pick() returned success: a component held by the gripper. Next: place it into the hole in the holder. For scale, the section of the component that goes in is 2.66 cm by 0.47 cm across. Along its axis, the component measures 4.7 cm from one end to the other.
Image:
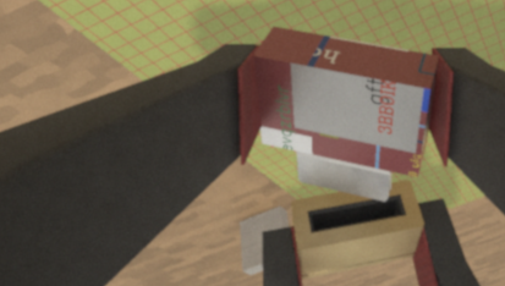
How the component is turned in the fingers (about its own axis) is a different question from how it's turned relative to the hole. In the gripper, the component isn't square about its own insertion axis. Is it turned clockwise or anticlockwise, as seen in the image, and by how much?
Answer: clockwise, 16°
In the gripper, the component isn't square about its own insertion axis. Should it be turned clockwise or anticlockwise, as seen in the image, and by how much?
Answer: anticlockwise, 16°
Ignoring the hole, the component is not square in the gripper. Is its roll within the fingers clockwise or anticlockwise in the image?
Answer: Clockwise
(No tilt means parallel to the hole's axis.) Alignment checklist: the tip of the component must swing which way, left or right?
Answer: left
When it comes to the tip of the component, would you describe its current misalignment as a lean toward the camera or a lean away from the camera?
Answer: Toward
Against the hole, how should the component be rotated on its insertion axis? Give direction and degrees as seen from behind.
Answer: Anticlockwise 28°
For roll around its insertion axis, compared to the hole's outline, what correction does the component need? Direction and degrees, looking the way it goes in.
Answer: Counterclockwise 28°
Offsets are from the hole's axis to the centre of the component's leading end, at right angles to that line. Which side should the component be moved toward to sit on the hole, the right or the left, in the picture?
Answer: right
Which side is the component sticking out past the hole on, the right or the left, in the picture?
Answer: left
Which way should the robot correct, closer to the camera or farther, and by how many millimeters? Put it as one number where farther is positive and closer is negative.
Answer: -4 mm
